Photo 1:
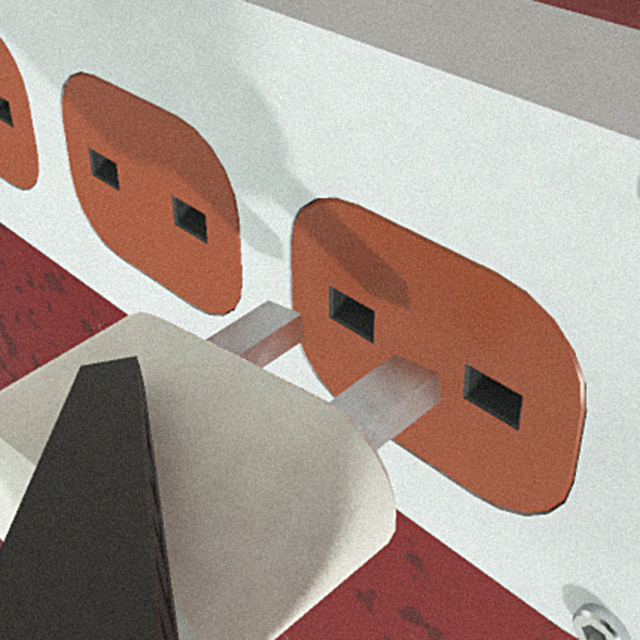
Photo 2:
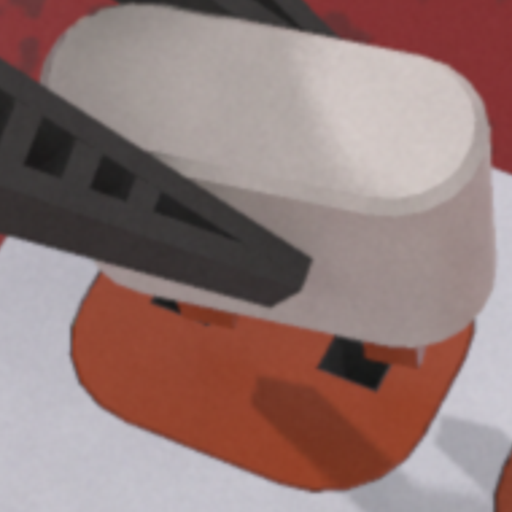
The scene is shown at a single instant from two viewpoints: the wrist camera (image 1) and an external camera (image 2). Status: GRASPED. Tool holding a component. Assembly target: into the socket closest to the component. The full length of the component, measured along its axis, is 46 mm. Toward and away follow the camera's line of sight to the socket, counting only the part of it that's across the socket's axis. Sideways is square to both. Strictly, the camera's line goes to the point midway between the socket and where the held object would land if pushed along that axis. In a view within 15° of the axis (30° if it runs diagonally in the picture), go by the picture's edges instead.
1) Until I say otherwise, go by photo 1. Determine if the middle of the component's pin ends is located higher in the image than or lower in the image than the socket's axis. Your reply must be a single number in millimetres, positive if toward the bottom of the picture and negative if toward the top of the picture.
-5.7
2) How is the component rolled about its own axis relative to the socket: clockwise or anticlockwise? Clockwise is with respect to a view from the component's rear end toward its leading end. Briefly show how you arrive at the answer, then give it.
Across its leading end, its midline runs from (349, 331) to (352, 357)
Matched to the socket, that would run from (351, 332) to (350, 356)
So it's rolled about 10° anticlockwise
Final answer: Anticlockwise
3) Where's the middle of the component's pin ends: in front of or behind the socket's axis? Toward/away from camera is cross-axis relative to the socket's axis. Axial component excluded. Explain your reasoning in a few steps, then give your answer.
Photo 1: leading end at (350, 344), socket at (417, 353)
Photo 2: leading end at (305, 331), socket at (272, 328)
Let g be the gap along the axis, d the offset away from photo 1's camera, and s the offset downward in photo 1
s ≈ -5.7 mm
In photo 1 it looks 5.9 mm out along the axis: 0.8 g + 0.6 d + 0.02 s = 5.9
In photo 2 it looks 3.6 mm across the axis (right is positive): 0.96 d - 0.29 s = 3.6
Solving: g = 6.0 mm, d = 2.0 mm
Final answer: Behind
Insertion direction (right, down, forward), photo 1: [0.78, -0.40, 0.48]
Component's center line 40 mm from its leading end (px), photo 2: (267, 134)
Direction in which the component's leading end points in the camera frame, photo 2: [0.01, 0.44, 0.90]
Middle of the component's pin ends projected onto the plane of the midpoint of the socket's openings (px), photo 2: (310, 357)
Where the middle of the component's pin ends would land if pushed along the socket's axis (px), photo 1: (382, 322)
